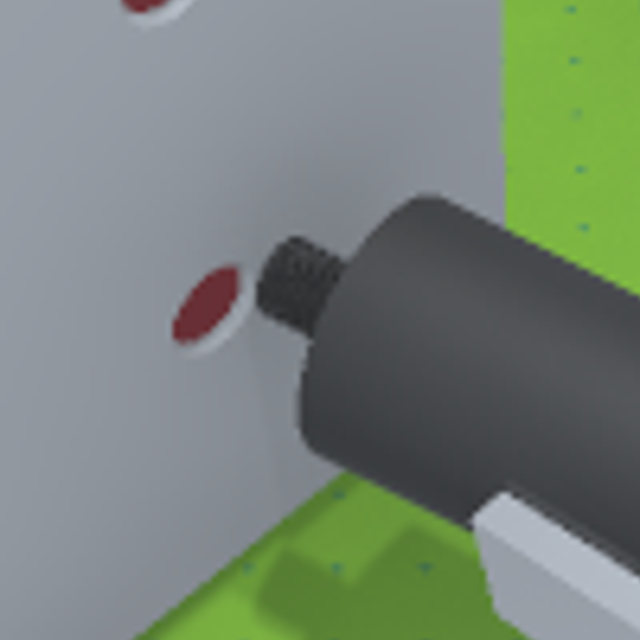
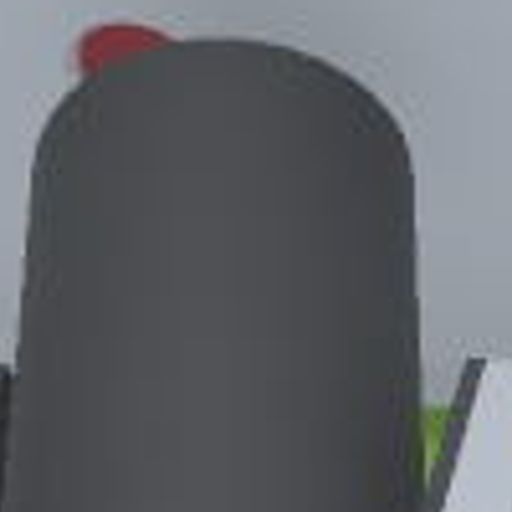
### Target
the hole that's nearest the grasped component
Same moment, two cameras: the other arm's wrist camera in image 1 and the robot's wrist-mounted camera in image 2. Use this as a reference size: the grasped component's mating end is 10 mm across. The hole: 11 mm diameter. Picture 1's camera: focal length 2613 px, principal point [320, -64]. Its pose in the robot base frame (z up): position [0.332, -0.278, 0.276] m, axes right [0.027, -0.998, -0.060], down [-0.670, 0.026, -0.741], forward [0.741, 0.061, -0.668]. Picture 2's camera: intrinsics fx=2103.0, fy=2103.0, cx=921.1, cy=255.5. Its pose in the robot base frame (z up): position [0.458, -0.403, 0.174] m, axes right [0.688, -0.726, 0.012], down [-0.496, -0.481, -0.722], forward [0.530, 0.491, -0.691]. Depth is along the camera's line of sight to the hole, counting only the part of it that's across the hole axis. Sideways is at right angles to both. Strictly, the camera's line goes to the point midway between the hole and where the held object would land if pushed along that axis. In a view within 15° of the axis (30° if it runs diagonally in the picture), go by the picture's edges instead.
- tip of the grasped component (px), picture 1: [279, 274]
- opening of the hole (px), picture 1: [214, 310]
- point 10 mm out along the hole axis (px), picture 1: [274, 360]
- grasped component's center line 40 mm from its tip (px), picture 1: [584, 427]
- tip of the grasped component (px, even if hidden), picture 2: [230, 86]
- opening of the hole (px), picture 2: [135, 75]
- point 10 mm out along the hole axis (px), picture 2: [106, 147]
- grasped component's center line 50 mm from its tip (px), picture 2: [220, 494]
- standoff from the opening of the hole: 1.1 mm
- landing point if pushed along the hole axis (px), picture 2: [232, 79]
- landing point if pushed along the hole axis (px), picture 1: [273, 269]

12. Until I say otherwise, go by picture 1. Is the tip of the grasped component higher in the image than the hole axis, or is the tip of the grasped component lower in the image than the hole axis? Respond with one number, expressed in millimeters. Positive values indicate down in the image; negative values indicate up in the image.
-7.7

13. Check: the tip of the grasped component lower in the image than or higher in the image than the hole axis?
higher

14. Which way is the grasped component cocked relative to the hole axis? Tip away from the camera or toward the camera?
toward

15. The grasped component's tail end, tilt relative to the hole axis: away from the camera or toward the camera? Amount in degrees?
away, 5°

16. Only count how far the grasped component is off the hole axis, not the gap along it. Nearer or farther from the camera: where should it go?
nearer

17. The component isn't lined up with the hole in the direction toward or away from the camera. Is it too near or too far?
Too far

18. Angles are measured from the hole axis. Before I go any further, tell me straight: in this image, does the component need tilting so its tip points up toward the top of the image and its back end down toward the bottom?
Yes

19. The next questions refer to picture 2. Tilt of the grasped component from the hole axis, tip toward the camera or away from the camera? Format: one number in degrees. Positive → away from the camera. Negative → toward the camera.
6

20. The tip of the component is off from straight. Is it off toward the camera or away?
away
